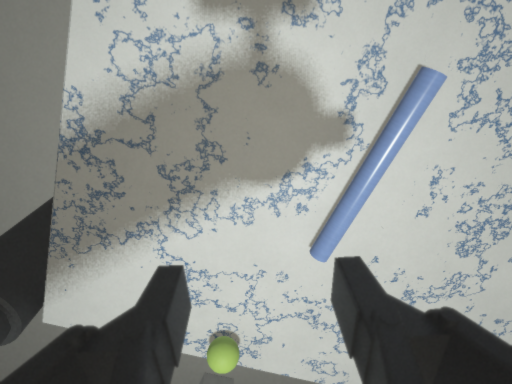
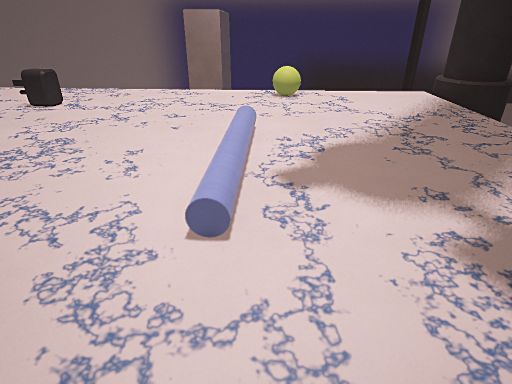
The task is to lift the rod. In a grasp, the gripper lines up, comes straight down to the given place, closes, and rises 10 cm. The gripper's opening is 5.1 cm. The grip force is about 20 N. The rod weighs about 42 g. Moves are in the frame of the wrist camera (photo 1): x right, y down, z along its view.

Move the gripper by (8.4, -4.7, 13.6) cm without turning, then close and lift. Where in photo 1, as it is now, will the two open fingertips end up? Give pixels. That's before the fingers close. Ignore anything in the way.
(327, 175) and (389, 172)

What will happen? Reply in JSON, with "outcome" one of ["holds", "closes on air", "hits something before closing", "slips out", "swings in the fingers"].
{"outcome": "holds"}

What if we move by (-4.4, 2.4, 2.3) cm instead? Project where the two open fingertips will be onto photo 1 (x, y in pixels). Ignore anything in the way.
(98, 326) and (217, 320)

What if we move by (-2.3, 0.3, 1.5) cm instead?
(140, 282) and (266, 276)

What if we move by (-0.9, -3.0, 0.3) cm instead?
(165, 200) and (305, 193)
